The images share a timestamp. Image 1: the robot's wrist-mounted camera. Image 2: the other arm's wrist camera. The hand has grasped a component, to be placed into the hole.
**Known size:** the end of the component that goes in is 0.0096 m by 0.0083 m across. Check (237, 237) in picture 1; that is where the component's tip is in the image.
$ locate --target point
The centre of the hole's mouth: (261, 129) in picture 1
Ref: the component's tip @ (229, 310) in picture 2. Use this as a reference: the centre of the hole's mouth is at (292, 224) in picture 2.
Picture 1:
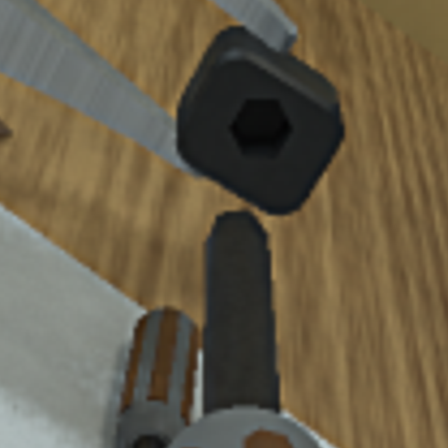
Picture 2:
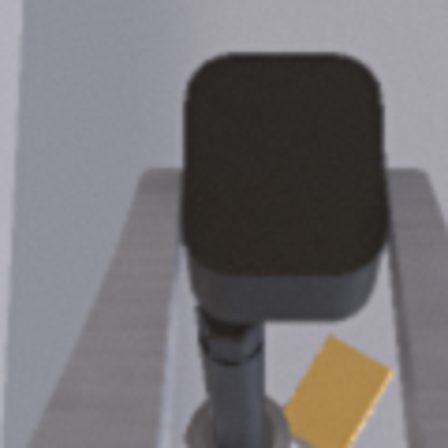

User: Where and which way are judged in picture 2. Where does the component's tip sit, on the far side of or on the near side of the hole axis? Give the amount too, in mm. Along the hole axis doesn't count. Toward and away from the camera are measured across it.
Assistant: Near side, 0.1 mm
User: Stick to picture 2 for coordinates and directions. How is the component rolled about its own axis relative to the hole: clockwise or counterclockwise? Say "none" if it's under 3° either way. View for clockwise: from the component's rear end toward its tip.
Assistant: Counterclockwise
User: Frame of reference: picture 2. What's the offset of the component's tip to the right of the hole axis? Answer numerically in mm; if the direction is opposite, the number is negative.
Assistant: -7.7
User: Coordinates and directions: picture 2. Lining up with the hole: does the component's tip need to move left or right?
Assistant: Right
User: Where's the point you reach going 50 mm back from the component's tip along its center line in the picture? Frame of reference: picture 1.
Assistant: (240, 382)
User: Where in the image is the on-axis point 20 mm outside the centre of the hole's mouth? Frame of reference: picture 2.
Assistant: (289, 283)
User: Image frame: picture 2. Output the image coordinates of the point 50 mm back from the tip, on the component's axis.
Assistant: (236, 402)
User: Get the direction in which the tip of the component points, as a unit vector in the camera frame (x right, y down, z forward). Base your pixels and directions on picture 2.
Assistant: [0.00, -0.37, -0.93]
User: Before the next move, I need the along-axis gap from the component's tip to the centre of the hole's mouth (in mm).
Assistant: 30.4 mm
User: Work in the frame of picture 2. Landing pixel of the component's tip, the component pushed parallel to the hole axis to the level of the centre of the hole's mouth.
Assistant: (223, 226)
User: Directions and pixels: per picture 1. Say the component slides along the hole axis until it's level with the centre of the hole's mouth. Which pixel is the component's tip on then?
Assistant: (235, 170)
